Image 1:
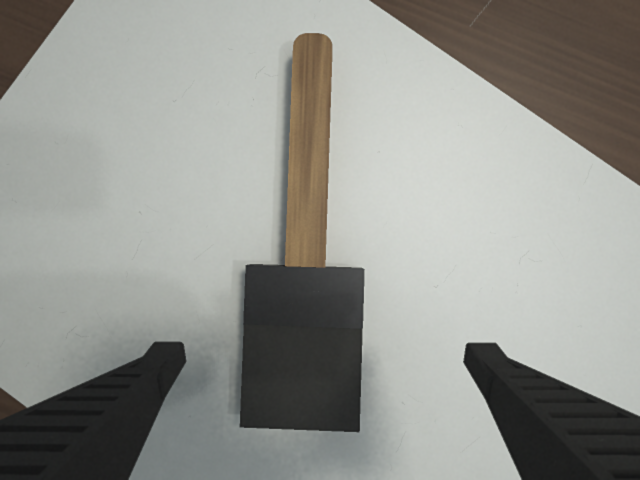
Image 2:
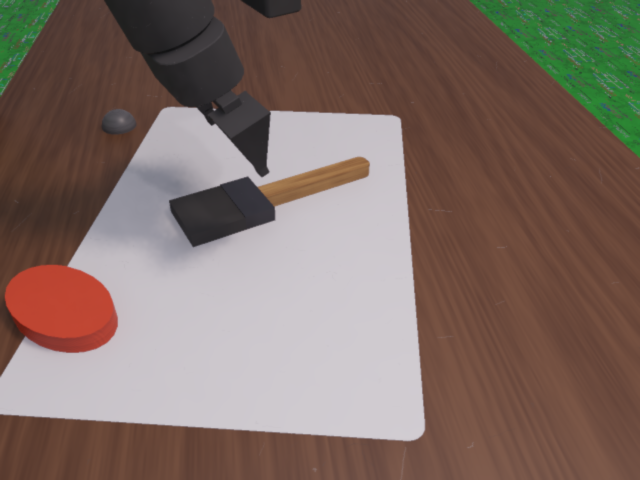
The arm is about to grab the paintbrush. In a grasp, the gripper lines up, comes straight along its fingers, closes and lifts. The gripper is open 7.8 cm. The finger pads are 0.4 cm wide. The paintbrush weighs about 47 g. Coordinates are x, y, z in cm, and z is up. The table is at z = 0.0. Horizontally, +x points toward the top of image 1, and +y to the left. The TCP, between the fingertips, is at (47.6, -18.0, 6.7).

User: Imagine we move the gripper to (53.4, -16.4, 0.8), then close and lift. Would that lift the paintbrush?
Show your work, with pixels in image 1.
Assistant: Open fingertips: (205, 187) and (375, 187)
Their height above the table: 0.8 cm
Way in: clear.
The fingers overlap it by 0.5 cm from their tips.
Width at the pads: 1.8 cm
Once gripped, the pads press on it head-on.
Weight: about 47 g
Center of mass: (305, 271)
The pads can hold that.
Answer: Yes
